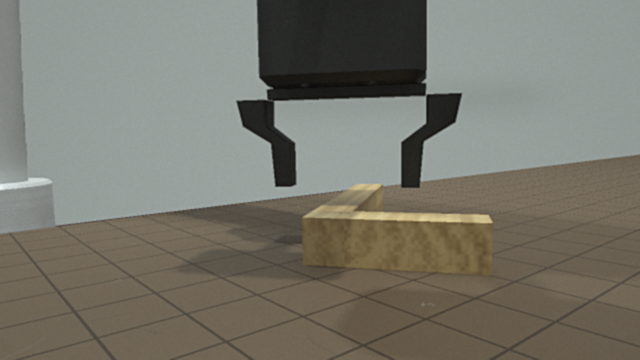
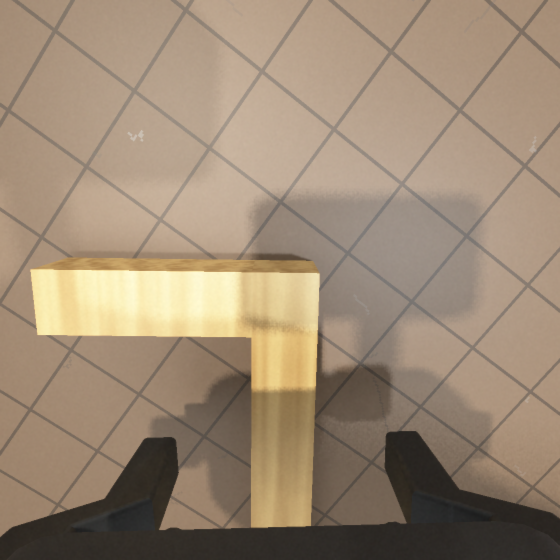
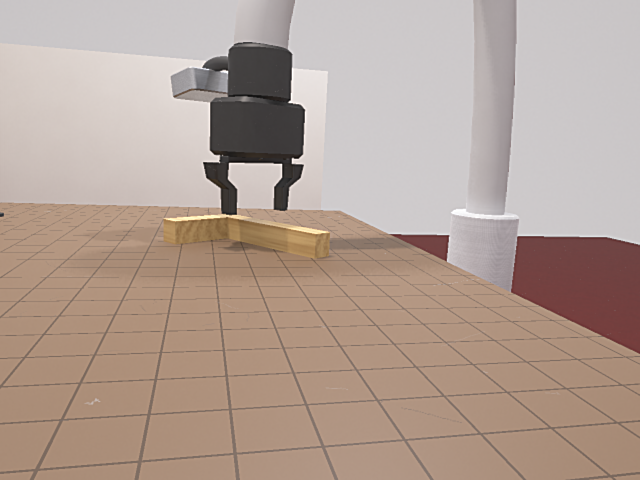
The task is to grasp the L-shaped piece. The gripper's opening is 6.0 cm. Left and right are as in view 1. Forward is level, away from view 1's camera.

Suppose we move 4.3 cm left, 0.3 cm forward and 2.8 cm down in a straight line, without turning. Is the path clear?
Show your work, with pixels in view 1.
Path of the gripper's tip: [346, 186] to [270, 235]
Height above the table: 3.0 cm to 0.3 cm
After 2.5 cm, a finger hits the L-shaped piece at [363, 201].
Answer: No
